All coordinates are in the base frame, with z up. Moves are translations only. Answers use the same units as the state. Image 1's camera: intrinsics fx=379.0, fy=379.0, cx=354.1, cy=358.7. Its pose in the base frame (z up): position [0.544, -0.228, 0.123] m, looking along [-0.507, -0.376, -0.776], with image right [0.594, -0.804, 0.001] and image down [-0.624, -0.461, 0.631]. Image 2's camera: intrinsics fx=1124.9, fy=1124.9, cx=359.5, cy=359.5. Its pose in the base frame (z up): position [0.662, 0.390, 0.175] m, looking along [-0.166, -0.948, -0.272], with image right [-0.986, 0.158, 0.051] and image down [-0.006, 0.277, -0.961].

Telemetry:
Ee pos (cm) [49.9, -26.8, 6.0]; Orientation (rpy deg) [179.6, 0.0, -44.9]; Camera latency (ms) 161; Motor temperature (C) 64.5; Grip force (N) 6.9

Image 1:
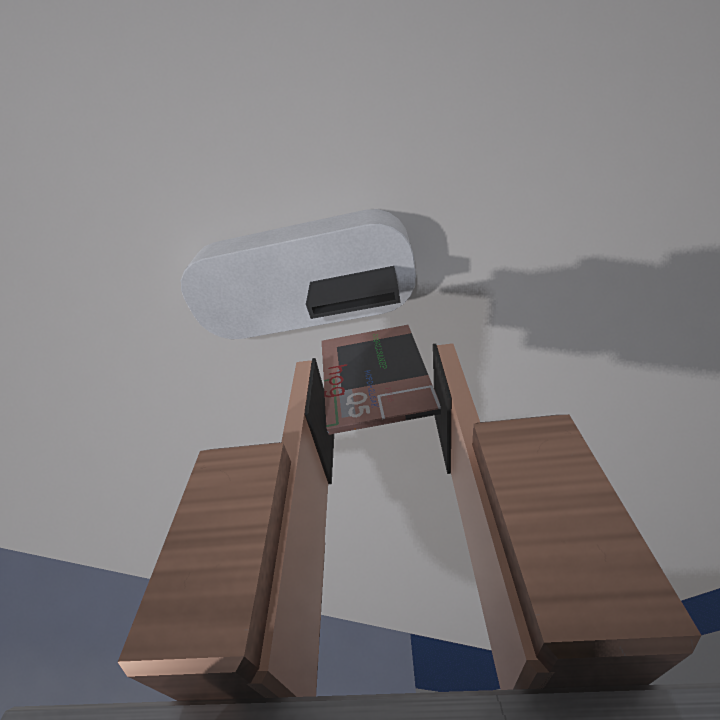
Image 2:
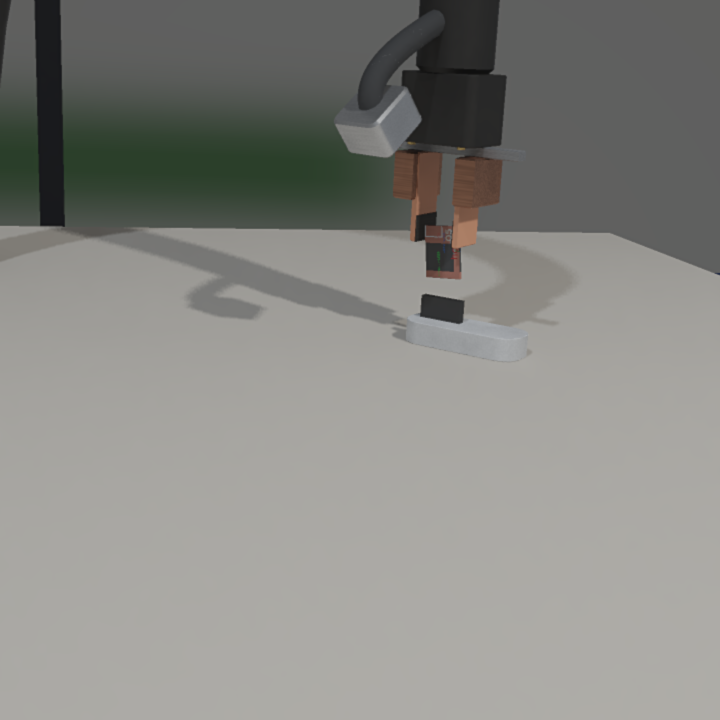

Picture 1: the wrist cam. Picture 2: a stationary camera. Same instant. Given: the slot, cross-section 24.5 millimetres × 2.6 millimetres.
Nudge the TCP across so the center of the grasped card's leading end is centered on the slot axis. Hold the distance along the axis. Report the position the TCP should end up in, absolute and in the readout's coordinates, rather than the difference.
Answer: [50.0, -26.3, 6.0]
